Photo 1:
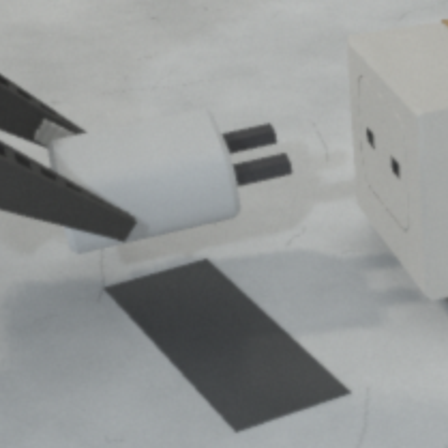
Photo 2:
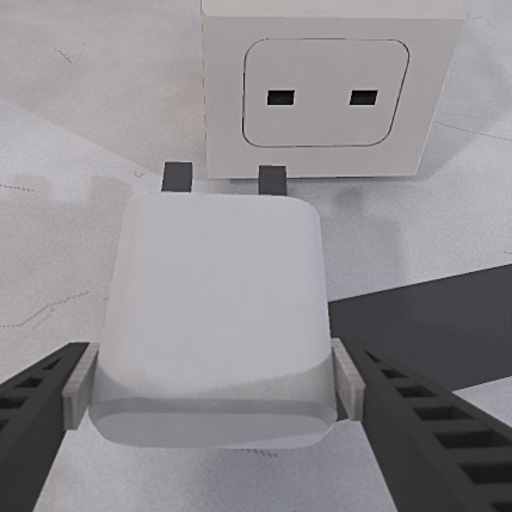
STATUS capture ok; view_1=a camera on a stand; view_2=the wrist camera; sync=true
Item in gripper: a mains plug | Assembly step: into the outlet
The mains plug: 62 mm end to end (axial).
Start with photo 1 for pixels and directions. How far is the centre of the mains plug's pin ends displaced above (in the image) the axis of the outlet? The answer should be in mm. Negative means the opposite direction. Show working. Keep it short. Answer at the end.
Tip at (282, 147), outlet at (382, 152)
Gap along the axis ≈ 21.5 mm
Pushed straight in, it lands at (355, 135)
Its miss has a component of 21.0 px up in the image
Scale that way ≈ 3.62 px/mm
Offset = 21.0 / 3.62 = 5.8 mm
Final answer: 5.8
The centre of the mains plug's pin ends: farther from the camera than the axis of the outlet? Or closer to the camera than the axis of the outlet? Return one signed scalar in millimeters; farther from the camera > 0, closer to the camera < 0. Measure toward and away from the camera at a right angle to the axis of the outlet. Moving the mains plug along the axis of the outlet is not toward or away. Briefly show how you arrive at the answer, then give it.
Photo 1: tip at (282, 147), outlet at (382, 152)
Photo 2: tip at (225, 168), outlet at (322, 97)
Let g be the gap along the axis, d the offset away from photo 1's camera, and s the offset downward in photo 1
s ≈ -5.8 mm
In photo 1 it looks 27.5 mm out along the axis: 0.97 g + 0.26 d = 27.5
In photo 2 it looks -26.2 mm across the axis (right is positive): -1.0 d + 0.08 s = -26.2
Solving: g = 21.5 mm, d = 25.7 mm
Final answer: 25.7
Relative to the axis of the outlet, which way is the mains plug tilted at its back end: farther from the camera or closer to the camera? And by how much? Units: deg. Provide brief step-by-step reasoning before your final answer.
If it were straight, the mains plug would be seen about 78° from end-on
It's seen about 84° from end-on
Its back end leans 84 - 78 = 6° farther from the camera, so its tip points closer to the camera
Final answer: farther, 6°
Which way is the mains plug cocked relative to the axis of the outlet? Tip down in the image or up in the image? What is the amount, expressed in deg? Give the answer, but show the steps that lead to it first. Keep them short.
Tip at (282, 147)
50 mm back along its center line: (102, 187)
If it were straight, that would be at (101, 177)
The difference has a component of 10.4 px down in the image
At about 3.71 px/mm, that's 10.4 / 3.71 = 2.8 mm
Its back end leans asin(2.8 / 50) = 3° that way, so its tip points up in the image
Final answer: up, 3°
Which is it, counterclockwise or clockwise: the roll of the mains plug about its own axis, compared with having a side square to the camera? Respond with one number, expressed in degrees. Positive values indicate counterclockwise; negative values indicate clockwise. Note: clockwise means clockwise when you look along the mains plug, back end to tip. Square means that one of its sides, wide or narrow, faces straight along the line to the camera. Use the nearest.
-24
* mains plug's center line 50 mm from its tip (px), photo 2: (216, 366)
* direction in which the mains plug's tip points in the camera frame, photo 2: [-0.01, -0.79, 0.62]
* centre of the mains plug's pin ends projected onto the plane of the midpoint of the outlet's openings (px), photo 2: (223, 114)
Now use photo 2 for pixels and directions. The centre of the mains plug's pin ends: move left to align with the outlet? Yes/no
no
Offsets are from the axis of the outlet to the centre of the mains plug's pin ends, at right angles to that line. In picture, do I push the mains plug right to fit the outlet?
Yes
